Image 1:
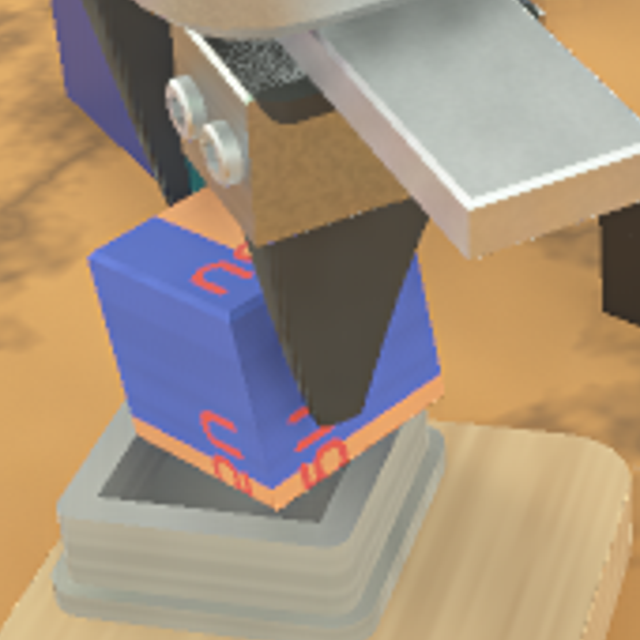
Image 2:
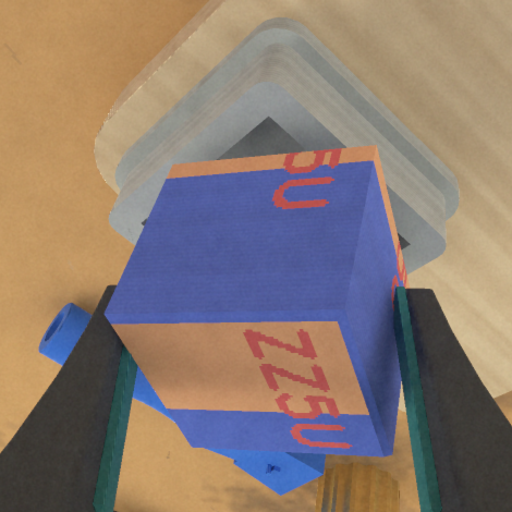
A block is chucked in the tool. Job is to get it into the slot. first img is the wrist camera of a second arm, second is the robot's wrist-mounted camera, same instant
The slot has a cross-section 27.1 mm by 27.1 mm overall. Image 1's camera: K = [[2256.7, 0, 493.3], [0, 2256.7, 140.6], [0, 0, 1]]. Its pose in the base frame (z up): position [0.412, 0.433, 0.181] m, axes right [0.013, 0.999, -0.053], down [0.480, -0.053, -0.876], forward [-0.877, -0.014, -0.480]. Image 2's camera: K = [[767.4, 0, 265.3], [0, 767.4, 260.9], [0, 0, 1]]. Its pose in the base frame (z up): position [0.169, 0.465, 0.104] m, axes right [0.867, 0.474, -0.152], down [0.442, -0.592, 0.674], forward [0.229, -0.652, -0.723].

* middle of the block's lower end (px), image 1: [291, 419]
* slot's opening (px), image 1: [246, 439]
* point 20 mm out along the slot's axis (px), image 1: [227, 298]
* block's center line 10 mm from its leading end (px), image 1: [274, 348]
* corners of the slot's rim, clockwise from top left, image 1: [180, 365], [387, 385], [319, 522], [96, 497]
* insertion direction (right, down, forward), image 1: [0.05, 0.88, 0.48]
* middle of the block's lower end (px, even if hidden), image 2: [298, 228]
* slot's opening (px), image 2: [272, 233]
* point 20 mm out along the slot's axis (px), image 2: [248, 340]
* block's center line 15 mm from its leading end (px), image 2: [274, 315]
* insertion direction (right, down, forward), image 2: [0.15, -0.67, 0.72]
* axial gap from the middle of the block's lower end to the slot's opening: 4 mm
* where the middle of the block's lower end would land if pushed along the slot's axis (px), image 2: [301, 211]
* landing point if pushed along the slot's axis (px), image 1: [294, 443]

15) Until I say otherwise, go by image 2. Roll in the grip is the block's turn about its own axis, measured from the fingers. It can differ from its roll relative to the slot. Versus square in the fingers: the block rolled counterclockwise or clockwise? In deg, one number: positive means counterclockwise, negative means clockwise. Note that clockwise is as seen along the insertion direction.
17

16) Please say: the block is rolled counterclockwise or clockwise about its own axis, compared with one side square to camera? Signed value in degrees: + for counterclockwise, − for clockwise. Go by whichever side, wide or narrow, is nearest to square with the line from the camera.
26

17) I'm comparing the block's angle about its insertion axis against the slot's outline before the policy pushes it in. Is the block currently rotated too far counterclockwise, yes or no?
No.

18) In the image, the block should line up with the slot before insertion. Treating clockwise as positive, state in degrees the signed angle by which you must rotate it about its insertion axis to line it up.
-31°

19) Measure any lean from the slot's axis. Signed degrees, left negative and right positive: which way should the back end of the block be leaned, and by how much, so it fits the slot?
+3°

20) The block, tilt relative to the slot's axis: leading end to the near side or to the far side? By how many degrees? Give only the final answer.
5 deg to the near side

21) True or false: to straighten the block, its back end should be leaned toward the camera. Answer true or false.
true

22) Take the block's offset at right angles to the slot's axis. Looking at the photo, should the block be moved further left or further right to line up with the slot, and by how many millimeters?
Further left, 3 mm

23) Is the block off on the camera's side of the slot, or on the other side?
the camera's side

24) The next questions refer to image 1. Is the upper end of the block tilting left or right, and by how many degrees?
Left, 6 degrees

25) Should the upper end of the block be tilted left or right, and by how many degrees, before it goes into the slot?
Right, 6 degrees

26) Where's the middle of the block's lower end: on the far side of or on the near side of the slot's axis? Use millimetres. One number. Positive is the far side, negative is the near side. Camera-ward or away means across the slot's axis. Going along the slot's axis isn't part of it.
-2

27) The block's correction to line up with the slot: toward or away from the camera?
Away
